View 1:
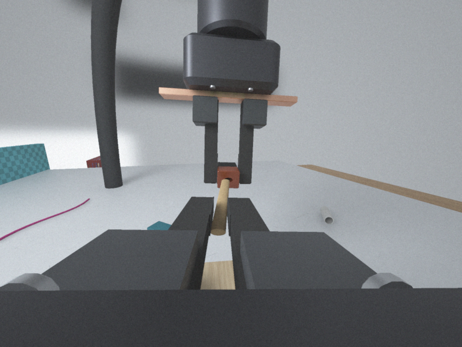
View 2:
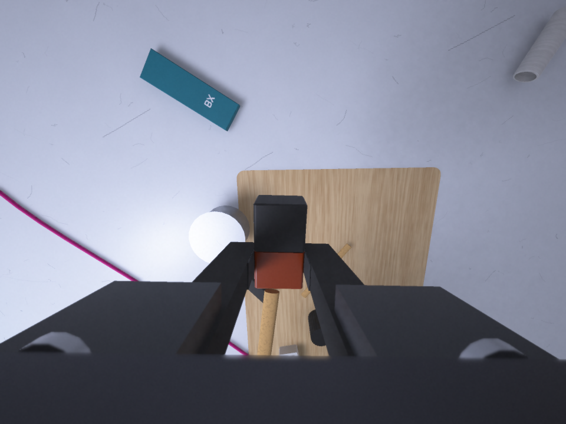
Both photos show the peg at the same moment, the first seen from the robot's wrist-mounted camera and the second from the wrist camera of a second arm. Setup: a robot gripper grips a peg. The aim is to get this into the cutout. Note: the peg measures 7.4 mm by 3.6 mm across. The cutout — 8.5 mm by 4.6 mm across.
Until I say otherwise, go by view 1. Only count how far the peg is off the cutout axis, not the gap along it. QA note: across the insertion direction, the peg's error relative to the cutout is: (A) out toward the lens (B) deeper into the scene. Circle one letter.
A
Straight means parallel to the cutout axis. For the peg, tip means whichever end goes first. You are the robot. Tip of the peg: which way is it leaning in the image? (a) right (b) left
a
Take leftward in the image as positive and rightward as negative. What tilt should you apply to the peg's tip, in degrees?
5°
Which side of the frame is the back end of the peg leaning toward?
Left
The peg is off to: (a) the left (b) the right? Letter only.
a
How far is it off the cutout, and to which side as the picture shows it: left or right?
2.9 mm to the left
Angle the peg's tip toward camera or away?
toward
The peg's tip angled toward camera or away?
away
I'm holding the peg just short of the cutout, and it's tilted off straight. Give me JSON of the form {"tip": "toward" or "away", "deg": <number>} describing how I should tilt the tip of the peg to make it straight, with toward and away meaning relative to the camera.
{"tip": "toward", "deg": 3}
